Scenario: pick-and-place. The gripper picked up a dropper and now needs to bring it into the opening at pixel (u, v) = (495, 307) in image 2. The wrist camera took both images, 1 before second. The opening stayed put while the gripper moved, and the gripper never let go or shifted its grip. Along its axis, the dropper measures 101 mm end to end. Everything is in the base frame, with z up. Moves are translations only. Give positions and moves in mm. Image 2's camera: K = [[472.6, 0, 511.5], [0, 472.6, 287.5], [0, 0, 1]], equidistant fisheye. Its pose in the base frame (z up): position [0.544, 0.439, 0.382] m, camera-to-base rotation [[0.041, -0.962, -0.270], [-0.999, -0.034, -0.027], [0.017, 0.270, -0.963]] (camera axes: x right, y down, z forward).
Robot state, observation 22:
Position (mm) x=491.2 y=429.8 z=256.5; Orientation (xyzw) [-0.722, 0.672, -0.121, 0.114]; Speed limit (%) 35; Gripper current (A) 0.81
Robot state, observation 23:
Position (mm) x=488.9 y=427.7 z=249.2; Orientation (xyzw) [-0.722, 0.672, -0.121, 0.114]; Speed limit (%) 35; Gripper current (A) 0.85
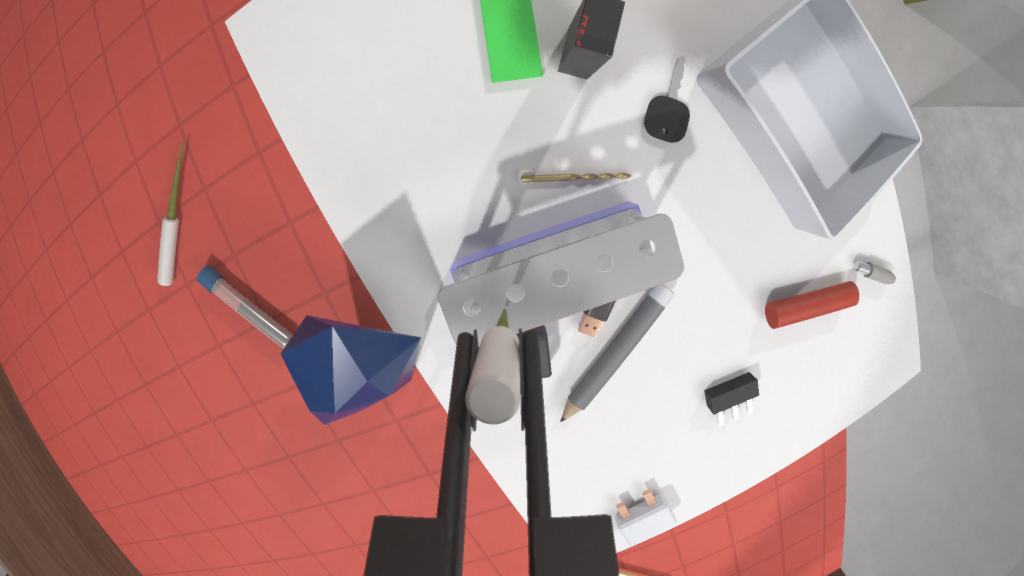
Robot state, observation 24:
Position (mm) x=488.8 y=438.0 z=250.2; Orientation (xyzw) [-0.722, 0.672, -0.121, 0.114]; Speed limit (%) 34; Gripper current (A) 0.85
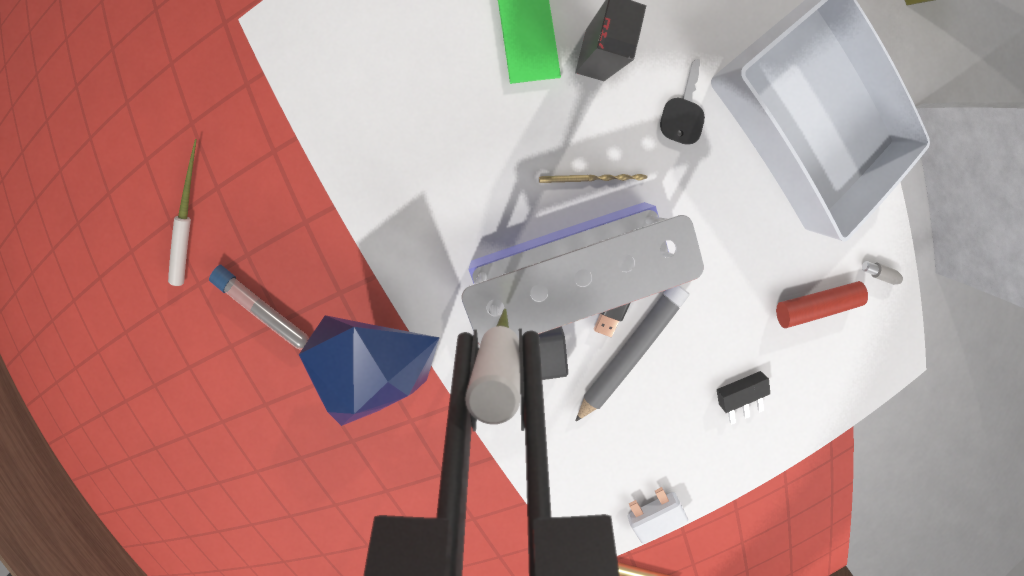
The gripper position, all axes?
x=488.8 y=438.0 z=250.2
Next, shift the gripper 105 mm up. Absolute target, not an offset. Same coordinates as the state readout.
x=488.8 y=438.0 z=355.2
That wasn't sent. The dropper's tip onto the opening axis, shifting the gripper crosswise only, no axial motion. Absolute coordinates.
x=488.7 y=442.3 z=250.1
